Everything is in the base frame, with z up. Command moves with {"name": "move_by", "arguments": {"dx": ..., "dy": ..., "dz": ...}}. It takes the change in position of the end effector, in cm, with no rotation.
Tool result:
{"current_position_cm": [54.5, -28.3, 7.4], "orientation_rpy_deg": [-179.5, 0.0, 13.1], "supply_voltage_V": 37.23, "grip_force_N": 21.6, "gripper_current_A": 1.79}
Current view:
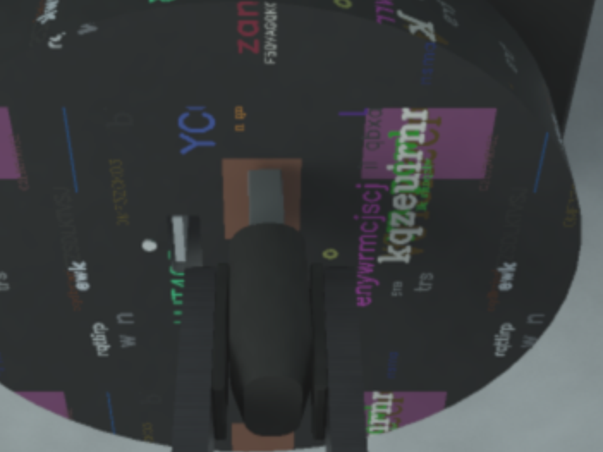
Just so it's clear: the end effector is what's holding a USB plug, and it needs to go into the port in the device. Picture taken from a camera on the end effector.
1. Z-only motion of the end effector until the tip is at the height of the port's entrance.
{"name": "move_by", "arguments": {"dx": 0.0, "dy": 0.0, "dz": -0.2}}
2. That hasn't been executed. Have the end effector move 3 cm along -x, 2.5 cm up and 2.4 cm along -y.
{"name": "move_by", "arguments": {"dx": -3.0, "dy": -2.4, "dz": 2.5}}
